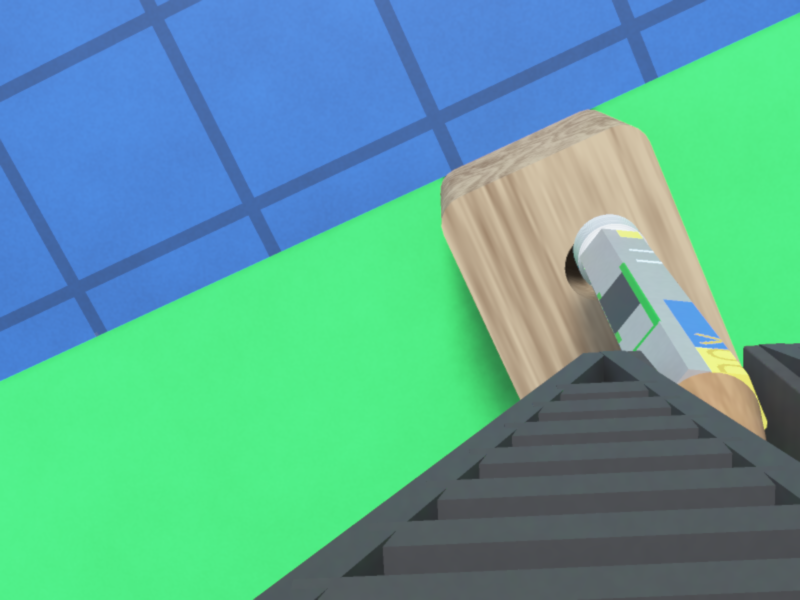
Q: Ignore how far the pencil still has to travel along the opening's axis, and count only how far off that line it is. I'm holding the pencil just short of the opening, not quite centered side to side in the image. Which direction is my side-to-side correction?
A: Rightward.
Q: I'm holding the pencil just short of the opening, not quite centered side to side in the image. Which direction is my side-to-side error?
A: Leftward.
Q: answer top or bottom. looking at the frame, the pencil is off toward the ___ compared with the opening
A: top
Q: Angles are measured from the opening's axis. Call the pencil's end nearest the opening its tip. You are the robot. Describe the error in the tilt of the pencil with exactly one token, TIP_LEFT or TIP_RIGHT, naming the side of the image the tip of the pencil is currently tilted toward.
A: TIP_RIGHT
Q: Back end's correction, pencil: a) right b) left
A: a
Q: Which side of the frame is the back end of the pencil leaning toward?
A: Left
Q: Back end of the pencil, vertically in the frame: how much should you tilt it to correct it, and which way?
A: 2°, up
